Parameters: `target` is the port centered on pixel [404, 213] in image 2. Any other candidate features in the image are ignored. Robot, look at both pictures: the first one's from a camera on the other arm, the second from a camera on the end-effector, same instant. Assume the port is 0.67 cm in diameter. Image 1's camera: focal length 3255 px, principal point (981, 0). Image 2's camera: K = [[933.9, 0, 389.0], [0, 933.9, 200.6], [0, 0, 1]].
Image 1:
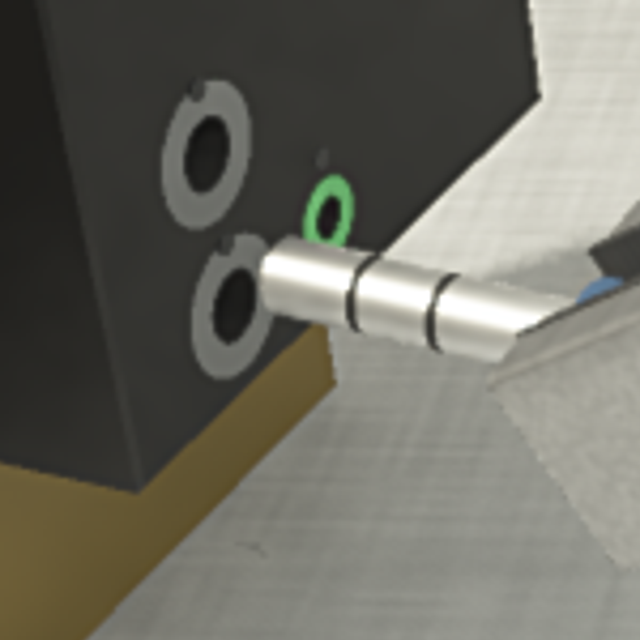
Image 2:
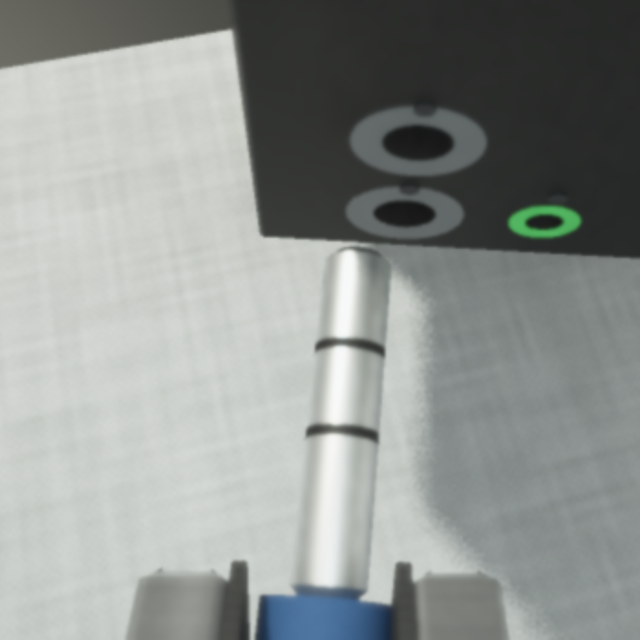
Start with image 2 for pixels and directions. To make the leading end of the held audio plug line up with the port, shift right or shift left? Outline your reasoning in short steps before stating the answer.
Tip at (358, 255), port at (404, 213)
Gap along the axis ≈ 8.5 mm
Pushed straight in, it lands at (362, 176)
Its miss has a component of 43.2 px left
Scale that way ≈ 9.8 px/mm
Offset = 43.2 / 9.8 = 4.4 mm
Final answer: right
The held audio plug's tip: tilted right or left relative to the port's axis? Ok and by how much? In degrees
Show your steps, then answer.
Tip at (358, 255)
30 mm back along its center line: (327, 601)
If it were straight, that would be at (341, 601)
The difference has a component of 13.7 px left
At about 12.53 px/mm, that's 13.7 / 12.53 = 1.1 mm
Its rear end leans asin(1.1 / 30) = 2° that way, so its tip points right
Final answer: 2 degrees right
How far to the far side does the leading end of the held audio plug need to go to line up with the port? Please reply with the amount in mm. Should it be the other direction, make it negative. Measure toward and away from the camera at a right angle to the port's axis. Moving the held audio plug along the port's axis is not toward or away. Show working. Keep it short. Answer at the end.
Image 2: tip at (358, 255), port at (404, 213)
Image 1: tip at (274, 272), port at (234, 305)
Let g be the gap along the axis, d the offset away from image 2's camera, and s the offset to the right in image 2
s ≈ -4.4 mm
In image 2 it looks 4.0 mm out along the axis: 0.9 g + 0.44 d + 0.01 s = 4.0
In image 1 it looks -3.3 mm across the axis (down is positive): 0.76 d - 0.65 s = -3.3
Solving: g = 8.5 mm, d = -8.1 mm
Final answer: +8.1
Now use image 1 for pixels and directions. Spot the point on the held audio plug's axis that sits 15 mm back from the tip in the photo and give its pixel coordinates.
(430, 308)
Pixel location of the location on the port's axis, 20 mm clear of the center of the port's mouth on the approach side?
(438, 346)
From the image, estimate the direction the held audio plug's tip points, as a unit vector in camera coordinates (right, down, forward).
[-0.91, -0.16, 0.37]
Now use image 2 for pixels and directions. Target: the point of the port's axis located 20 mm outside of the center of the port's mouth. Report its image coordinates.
(399, 400)
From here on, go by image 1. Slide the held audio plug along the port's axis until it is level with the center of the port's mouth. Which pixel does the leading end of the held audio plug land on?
(187, 255)
